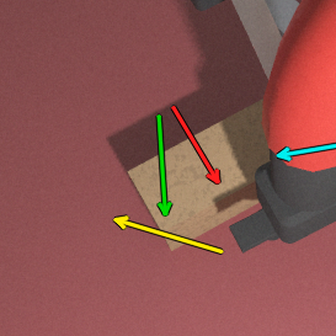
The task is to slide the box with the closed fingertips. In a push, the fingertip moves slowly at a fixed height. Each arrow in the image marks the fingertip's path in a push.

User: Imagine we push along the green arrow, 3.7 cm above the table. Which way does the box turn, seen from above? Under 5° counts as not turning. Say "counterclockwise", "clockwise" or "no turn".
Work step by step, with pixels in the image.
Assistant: The push goes from (159, 116) to (165, 213).
In the image, it goes mostly down.
The center of mass is at (216, 176). Projected to the push's height, it's at (214, 168).
The push's line passes left of the center of mass.
Pushing down, left of the center of mass, turns it counterclockwise.
Answer: counterclockwise
